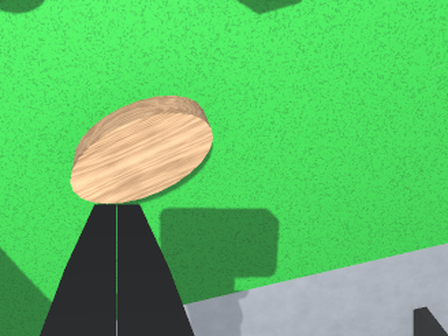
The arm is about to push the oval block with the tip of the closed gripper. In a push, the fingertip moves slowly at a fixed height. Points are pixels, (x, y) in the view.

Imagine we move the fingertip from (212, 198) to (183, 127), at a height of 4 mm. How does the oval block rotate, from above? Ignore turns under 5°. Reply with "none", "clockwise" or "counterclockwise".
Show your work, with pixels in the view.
In the view, it goes mostly up.
The center of mass is at (139, 149). Projected to the push's height, it's at (138, 142).
The push's line passes right of the center of mass.
Pushing up, right of the center of mass, turns it counterclockwise.
Answer: counterclockwise
